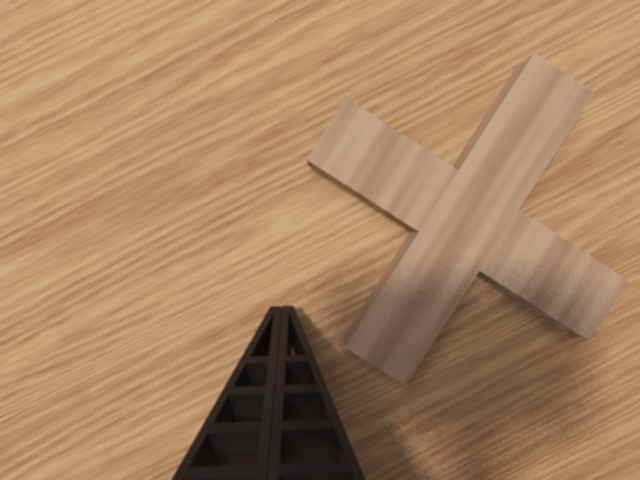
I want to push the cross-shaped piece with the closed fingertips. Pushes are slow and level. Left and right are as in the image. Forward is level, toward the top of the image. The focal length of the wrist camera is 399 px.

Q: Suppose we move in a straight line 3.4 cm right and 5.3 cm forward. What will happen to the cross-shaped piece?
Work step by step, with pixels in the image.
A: The push goes from [283, 322] to [399, 140].
In the image, it goes mostly up.
The center of mass is at [462, 221].
The push's line passes left of the center of mass.
Pushing up, left of the center of mass, turns it clockwise.
Answer: It slides, and turns clockwise by about 25° (seen from above).
